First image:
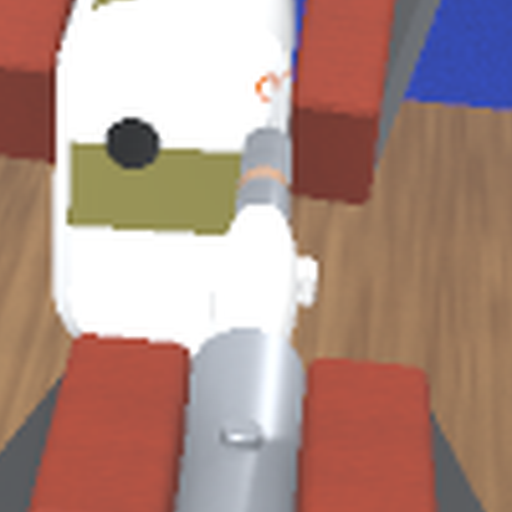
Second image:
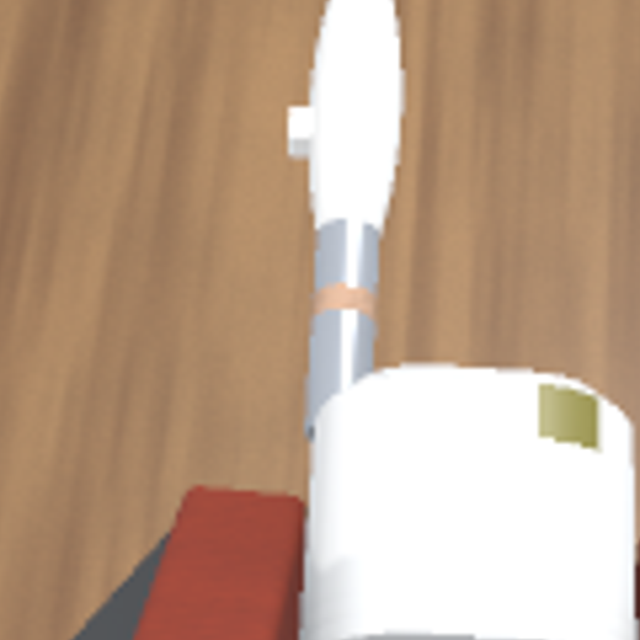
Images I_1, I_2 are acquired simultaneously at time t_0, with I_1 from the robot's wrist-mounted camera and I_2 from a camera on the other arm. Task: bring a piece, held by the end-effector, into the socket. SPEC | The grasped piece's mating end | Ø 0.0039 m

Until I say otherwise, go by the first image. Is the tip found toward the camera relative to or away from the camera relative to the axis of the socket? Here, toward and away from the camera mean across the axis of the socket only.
toward
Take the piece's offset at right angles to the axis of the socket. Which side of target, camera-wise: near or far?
Near.
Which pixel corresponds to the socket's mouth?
[132, 143]
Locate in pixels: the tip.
[267, 148]
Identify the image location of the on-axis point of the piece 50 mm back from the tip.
[236, 494]
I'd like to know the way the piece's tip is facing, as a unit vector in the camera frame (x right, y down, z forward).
[0.08, -0.37, 0.92]
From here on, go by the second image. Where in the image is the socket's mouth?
[514, 452]
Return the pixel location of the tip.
[337, 436]
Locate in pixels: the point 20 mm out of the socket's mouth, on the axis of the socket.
[518, 175]
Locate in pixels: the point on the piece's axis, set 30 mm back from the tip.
[359, 34]
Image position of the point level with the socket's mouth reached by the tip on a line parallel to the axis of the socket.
[337, 438]
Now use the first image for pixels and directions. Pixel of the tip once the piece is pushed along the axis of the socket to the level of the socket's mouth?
[267, 147]
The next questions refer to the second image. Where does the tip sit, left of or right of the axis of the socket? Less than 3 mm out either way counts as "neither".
left
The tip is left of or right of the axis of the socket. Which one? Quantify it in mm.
left, 10.7 mm
